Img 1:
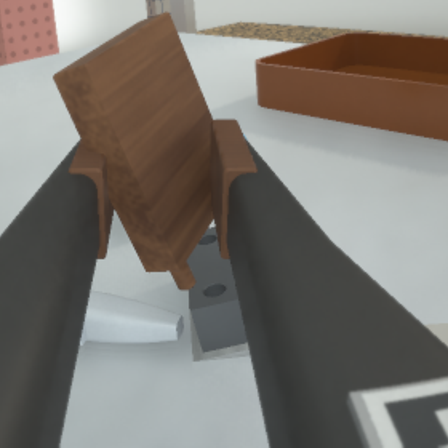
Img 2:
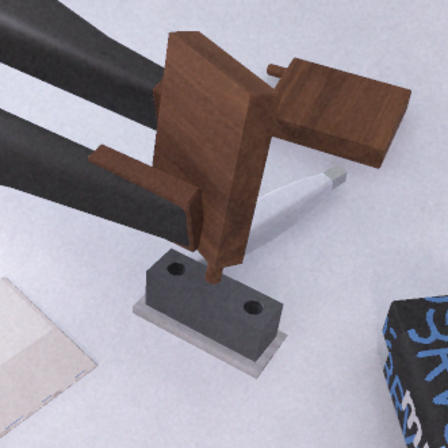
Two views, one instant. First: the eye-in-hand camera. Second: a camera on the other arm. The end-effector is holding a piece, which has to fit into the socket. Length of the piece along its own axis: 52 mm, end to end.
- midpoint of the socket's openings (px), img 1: [210, 262]
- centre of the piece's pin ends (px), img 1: [209, 252]
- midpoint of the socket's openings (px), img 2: [214, 287]
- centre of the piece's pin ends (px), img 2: [188, 254]
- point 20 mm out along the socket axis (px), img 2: [221, 229]
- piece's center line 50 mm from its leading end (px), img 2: [221, 68]
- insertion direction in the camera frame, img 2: [-0.11, 0.68, 0.72]
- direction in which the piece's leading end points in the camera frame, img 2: [-0.18, 0.76, 0.63]
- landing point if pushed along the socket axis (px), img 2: [186, 275]
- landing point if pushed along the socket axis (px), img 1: [216, 280]
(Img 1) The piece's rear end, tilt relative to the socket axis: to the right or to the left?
left
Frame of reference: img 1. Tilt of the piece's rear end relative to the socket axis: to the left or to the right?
left
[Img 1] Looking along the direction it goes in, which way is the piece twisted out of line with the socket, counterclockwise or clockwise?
It's twisted 28° clockwise out of line.
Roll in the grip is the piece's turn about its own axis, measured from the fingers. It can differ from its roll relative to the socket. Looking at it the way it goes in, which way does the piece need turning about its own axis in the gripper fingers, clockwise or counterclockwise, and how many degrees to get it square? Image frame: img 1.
28° counterclockwise
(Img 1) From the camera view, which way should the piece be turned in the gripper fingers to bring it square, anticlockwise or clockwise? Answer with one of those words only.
anticlockwise
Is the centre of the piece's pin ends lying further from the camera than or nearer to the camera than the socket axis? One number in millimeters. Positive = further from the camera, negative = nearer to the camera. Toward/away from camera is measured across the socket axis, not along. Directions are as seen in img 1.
-8
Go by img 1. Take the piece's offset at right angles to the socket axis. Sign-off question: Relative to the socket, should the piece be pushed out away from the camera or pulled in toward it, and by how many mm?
Out away from the camera, 8 mm
